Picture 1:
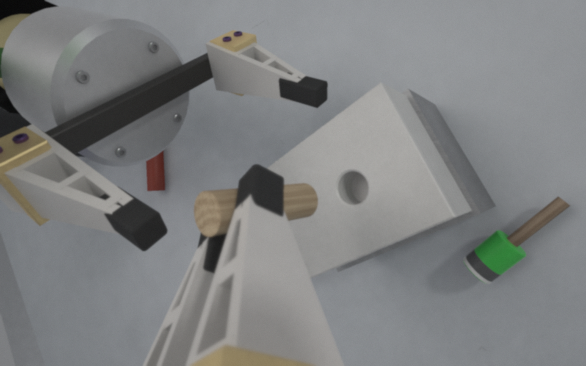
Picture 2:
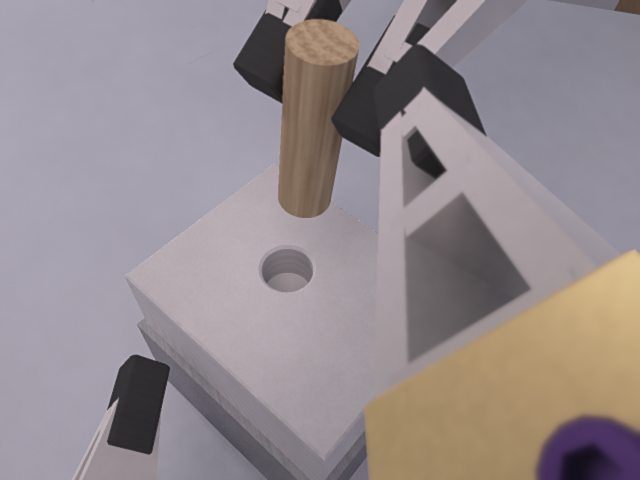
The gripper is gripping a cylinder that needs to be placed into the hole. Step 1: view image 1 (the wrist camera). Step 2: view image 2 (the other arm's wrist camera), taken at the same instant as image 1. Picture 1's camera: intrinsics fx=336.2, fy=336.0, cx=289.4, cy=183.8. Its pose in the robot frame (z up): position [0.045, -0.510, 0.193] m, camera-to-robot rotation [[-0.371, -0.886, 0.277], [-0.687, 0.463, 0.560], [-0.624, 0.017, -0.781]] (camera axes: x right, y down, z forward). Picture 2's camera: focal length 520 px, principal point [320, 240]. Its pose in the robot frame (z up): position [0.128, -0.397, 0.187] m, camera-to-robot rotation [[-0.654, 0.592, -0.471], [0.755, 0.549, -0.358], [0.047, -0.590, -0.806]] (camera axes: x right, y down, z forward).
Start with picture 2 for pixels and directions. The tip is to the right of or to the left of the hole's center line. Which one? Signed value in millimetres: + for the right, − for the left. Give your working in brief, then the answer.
Tip at [304, 196], hole at [287, 268]
Gap along the axis ≈ 30.1 mm
Pushed straight in, it lands at [301, 270]
Its miss has a component of 14.4 px to the right
Scale that way ≈ 3.74 px/mm
Offset = 14.4 / 3.74 = 3.9 mm
Final answer: 3.9

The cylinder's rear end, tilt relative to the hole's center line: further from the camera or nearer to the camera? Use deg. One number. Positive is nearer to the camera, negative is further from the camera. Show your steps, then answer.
Tip at [304, 196]
30 mm back along its center line: [317, 88]
If it were straight, that would be at [308, 83]
The difference has a component of 4.1 px nearer to the camera
At about 3.64 px/mm, that's 4.1 / 3.64 = 1.1 mm
Its rear end leans asin(1.1 / 30) = 2° that way, so its tip points further from the camera
Final answer: 2

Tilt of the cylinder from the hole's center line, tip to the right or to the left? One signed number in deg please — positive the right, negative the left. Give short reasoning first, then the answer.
Tip at [304, 196]
30 mm back along its center line: [317, 88]
If it were straight, that would be at [308, 83]
The difference has a component of 8.9 px to the right
At about 5.75 px/mm, that's 8.9 / 5.75 = 1.5 mm
Its rear end leans asin(1.5 / 30) = 3° that way, so its tip points to the left
Final answer: -3
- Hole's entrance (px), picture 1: [351, 188]
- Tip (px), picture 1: [304, 200]
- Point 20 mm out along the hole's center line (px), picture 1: [325, 189]
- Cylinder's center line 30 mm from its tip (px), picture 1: [235, 209]
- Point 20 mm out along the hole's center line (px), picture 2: [287, 222]
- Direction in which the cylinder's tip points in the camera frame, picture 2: [-0.10, 0.56, 0.82]
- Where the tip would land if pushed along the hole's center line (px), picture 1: [347, 196]
